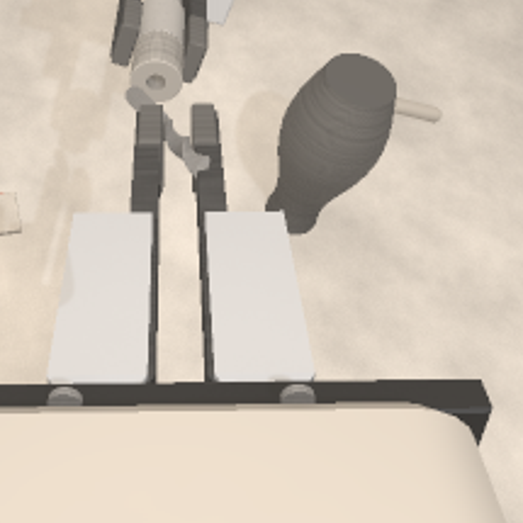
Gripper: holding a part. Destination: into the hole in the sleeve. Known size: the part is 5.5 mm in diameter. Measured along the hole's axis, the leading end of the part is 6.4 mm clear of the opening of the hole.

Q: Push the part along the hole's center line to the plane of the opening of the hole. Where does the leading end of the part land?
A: (135, 81)
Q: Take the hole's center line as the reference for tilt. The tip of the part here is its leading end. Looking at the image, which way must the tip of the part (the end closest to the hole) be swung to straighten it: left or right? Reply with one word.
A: right
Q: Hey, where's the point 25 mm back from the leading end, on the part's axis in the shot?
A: (157, 119)
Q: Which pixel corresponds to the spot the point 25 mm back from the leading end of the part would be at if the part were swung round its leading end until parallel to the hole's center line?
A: (127, 152)
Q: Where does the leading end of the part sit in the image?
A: (133, 94)
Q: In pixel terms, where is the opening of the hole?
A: (156, 82)
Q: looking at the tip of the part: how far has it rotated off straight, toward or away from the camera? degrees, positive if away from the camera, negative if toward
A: +24°
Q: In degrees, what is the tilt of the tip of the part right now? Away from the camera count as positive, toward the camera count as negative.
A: +24°
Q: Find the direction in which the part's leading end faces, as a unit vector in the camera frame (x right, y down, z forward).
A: [-0.30, -0.29, 0.91]
